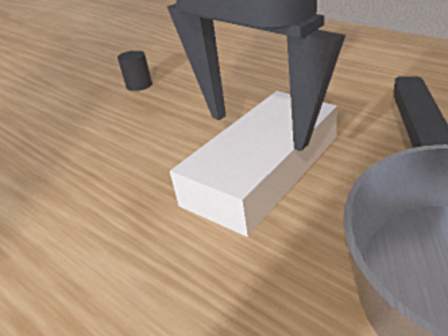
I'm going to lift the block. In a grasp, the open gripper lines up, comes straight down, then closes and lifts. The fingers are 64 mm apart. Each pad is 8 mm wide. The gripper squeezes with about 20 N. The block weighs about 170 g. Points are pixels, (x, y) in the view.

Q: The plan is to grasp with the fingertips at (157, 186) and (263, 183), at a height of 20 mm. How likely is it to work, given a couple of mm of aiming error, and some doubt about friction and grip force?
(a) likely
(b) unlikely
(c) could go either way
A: b
